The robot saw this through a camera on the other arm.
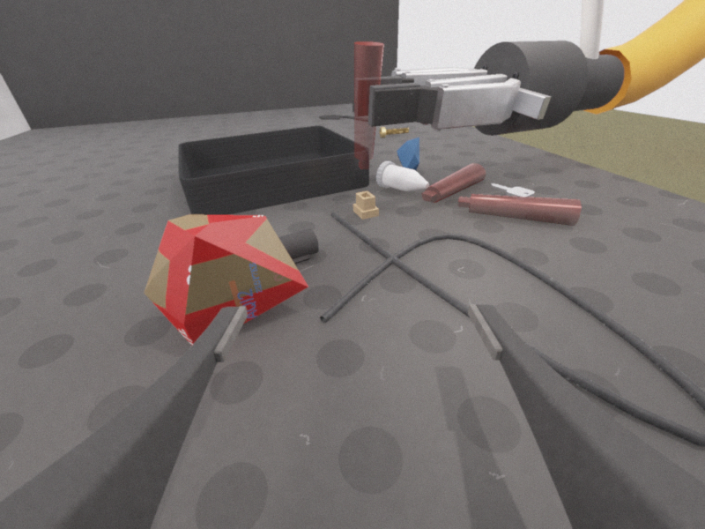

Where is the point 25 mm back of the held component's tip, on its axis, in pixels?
(364, 134)
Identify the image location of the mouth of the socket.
(365, 195)
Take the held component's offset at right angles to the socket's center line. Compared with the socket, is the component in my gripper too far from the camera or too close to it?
It's too far from the camera.
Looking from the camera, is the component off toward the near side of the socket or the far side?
Far side
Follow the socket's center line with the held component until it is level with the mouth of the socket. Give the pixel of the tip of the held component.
(363, 191)
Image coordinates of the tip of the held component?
(363, 167)
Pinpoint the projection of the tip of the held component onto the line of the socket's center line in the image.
(365, 170)
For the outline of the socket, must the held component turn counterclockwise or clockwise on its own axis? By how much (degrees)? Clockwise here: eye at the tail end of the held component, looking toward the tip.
Can't tell exactly from this view: somewhere between 21.0° clockwise and 15.0° counterclockwise. I'd look again from closer, or from another side.
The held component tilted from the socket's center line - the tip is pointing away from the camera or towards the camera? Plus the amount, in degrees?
5.8° away
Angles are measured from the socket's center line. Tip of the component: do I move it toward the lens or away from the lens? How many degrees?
Toward the lens, 5.8°
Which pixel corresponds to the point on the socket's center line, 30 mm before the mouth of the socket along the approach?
(364, 156)
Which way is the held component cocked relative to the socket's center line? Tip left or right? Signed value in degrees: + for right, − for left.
-3.6
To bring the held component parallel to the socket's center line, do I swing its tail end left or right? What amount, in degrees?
3.6° left
